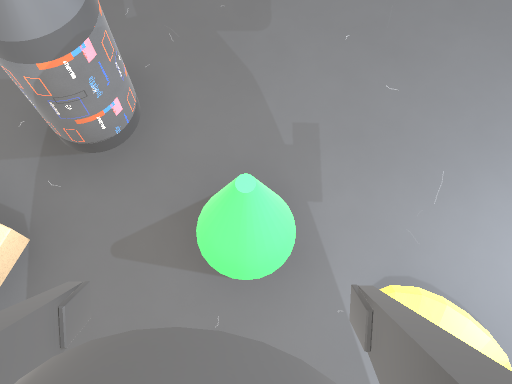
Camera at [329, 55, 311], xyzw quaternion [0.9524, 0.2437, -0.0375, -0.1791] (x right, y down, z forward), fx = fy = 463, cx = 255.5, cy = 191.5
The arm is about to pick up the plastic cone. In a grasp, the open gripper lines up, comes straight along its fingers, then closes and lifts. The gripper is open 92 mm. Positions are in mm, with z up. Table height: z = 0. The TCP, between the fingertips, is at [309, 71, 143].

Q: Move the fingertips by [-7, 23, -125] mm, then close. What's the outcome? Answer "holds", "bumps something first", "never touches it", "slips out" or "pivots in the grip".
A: never touches it

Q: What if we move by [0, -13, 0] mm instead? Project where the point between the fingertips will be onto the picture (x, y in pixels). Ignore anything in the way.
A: [202, 333]

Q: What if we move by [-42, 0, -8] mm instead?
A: [127, 250]
